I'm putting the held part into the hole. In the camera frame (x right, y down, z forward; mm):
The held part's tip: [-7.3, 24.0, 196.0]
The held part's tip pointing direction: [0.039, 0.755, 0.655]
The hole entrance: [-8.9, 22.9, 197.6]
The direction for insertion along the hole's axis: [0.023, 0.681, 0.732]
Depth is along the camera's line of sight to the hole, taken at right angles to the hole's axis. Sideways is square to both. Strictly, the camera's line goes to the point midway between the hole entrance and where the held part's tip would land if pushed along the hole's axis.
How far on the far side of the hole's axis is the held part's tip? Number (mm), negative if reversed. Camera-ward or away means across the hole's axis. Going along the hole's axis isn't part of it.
-2.1
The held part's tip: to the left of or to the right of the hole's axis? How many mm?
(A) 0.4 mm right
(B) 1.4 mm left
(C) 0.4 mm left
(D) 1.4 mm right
D
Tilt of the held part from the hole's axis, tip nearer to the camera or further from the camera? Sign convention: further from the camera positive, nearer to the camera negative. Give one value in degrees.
-6.2
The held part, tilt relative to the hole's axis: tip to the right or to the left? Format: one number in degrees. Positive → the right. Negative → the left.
0.3
